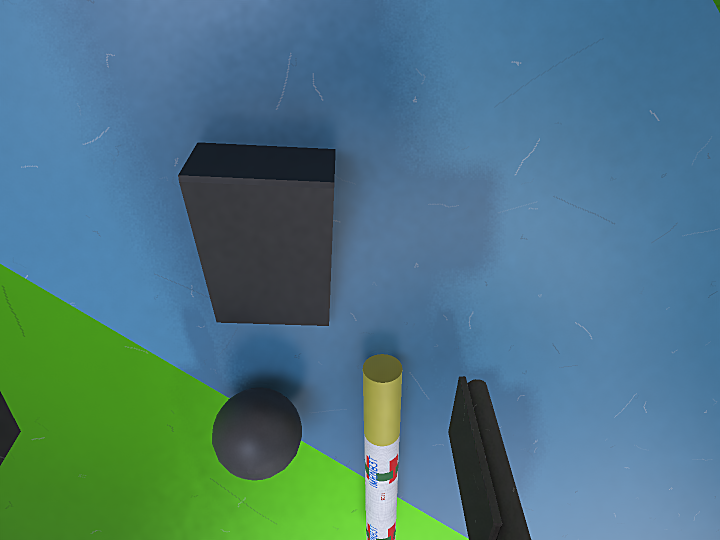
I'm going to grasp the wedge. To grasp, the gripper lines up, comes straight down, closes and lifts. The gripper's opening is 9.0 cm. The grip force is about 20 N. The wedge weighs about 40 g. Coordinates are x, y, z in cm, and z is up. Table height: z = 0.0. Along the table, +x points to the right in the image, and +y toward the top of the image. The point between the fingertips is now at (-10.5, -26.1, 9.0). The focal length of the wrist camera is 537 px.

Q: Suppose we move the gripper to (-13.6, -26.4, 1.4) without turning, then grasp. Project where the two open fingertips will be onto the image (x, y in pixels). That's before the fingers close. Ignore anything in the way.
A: (36, 226) and (319, 230)

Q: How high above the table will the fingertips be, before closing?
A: 1.4 cm

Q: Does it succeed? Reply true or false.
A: false
